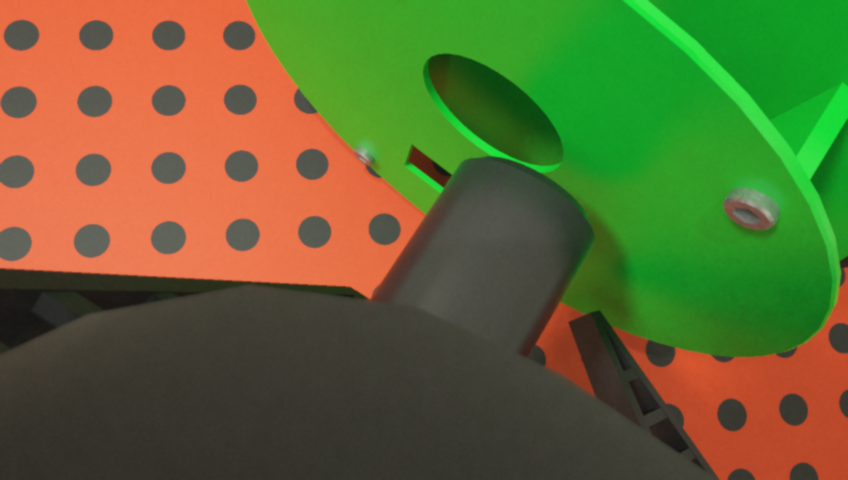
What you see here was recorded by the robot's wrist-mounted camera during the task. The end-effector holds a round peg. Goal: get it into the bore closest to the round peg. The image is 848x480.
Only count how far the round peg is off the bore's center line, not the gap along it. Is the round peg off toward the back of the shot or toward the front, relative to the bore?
Toward the back

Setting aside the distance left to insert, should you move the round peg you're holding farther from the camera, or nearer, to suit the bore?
Nearer

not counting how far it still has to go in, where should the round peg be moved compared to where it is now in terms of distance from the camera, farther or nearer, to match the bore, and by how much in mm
nearer, 2 mm

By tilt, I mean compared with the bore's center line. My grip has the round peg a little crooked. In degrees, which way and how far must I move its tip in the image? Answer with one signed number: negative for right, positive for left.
-4°

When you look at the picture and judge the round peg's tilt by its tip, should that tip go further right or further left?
The tip should go further right.

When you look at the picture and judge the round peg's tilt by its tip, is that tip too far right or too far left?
The tip is too far left.

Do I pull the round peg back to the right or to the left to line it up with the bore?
left

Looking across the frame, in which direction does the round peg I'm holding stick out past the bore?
To the right.

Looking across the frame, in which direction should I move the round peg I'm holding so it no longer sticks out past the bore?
To the left.
